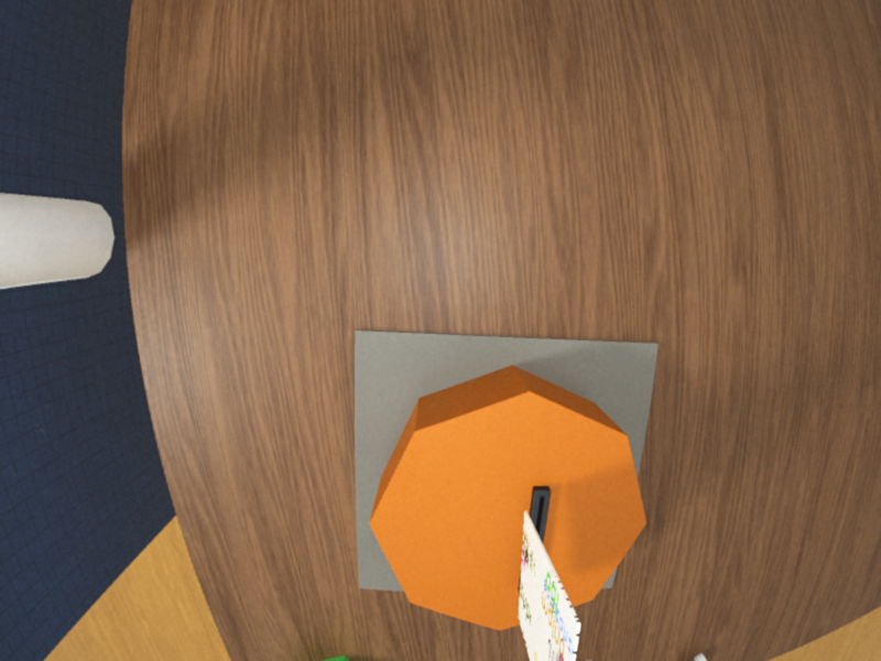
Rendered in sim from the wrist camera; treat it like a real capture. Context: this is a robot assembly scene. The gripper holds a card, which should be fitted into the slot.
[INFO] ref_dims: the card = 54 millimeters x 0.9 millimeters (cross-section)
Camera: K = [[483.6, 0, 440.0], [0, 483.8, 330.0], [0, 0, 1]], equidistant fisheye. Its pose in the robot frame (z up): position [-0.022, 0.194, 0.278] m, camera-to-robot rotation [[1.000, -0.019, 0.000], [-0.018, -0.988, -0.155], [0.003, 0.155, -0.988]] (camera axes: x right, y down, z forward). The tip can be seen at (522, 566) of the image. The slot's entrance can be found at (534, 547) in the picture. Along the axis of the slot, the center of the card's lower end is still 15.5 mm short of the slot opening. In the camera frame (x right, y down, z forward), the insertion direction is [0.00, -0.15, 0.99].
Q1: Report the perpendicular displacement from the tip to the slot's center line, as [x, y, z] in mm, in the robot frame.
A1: [8.3, -0.7, 0.0]

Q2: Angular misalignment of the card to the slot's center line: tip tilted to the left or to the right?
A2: Left

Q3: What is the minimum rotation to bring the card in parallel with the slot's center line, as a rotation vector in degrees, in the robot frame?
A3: [9, 0, 0]

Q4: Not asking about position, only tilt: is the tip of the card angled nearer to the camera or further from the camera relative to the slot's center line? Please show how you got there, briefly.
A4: Tip at (522, 566)
50 mm back along its center line: (544, 630)
If it were straight, that would be at (542, 646)
The difference has a component of 13.6 px nearer to the camera
At about 1.83 px/mm, that's 13.6 / 1.83 = 7.4 mm
Its rear end leans asin(7.4 / 50) = 9° that way, so its tip points further from the camera
So: Further

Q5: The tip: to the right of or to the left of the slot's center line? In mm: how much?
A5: Left, 7.8 mm

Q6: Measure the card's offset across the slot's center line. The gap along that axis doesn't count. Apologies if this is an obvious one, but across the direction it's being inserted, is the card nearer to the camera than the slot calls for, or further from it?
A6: nearer

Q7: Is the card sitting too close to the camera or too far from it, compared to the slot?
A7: Too close

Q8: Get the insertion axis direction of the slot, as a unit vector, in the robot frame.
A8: [0.00, 0.00, -1.00]

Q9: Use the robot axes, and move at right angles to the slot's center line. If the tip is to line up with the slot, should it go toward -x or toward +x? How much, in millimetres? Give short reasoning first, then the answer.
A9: Move to the right ≈ 7.8 mm, along [0.96, 0.28, 0.00]
Move further from the camera ≈ 3.0 mm, along [0.28, -0.96, 0.00]
x: 7.8 × 0.96 + 3.0 × 0.28 = 8.3 mm
So: +x, 8.3 mm

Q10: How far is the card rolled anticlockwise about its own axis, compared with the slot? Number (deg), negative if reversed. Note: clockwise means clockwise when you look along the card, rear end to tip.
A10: 3
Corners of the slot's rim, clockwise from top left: (540, 496), (544, 496), (529, 591), (525, 591)
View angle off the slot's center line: 36°
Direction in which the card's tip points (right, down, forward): [0.00, 0.00, 1.00]
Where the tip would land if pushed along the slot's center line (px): (517, 547)
